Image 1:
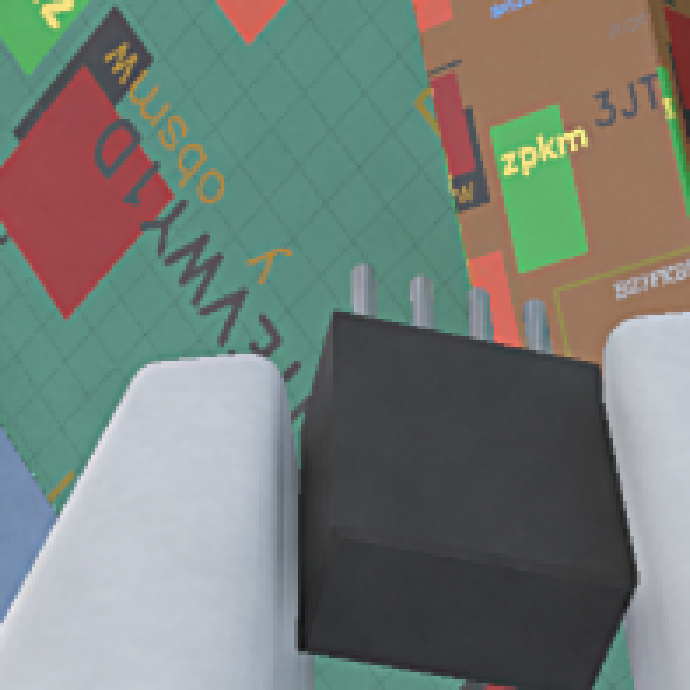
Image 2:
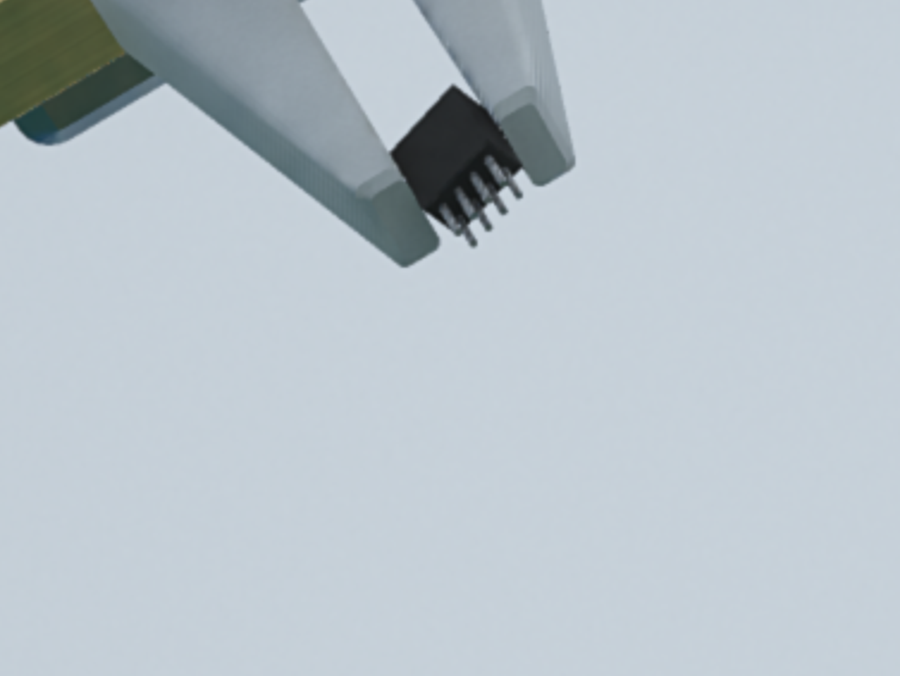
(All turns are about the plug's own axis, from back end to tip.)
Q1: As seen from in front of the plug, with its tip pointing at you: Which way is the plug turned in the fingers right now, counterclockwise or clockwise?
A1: counterclockwise
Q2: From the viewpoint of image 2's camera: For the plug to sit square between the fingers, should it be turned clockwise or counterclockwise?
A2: clockwise
